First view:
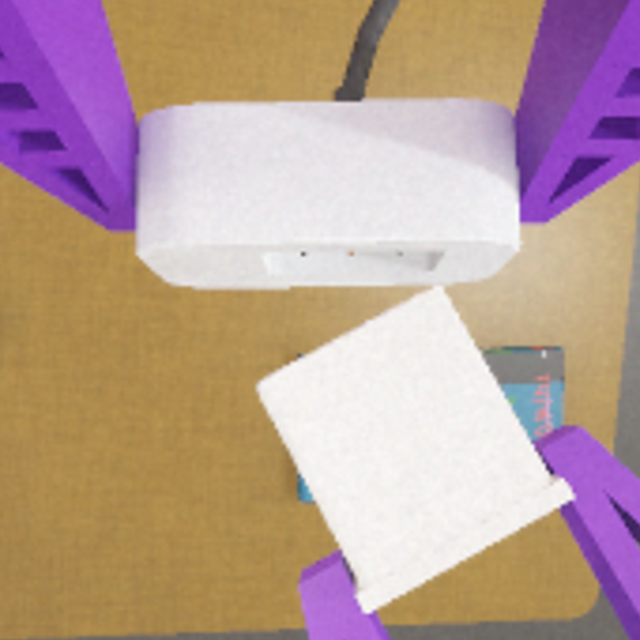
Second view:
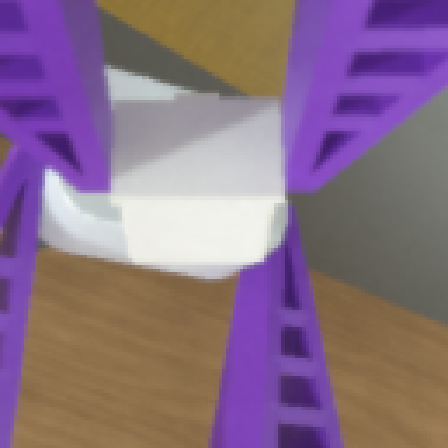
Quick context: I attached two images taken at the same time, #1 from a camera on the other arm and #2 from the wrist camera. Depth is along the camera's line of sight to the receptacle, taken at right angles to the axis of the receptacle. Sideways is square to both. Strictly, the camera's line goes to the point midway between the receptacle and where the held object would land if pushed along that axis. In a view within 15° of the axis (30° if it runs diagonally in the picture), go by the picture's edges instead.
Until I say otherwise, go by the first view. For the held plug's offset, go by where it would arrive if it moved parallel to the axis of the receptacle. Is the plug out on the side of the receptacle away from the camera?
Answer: No

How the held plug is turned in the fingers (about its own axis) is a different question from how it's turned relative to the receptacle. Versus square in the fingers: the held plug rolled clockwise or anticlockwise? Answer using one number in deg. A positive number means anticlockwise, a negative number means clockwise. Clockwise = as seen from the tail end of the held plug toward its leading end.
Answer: 0.0

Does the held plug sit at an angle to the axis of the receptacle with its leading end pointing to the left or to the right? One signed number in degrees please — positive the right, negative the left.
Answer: -27.7
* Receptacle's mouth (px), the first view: [352, 263]
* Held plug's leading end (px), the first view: [346, 338]
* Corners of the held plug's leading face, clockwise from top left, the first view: [252, 384], [440, 281], [427, 299], [265, 388]
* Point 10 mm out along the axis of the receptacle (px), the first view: [354, 344]
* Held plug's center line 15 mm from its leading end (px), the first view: [417, 465]
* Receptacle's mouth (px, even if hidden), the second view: [164, 168]
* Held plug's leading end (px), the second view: [197, 221]
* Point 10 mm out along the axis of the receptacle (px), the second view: [190, 144]
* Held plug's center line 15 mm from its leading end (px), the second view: [197, 178]
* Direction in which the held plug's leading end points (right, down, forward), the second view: [0.02, 0.39, 0.92]
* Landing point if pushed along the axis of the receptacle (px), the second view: [168, 243]
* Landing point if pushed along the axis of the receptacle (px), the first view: [344, 238]
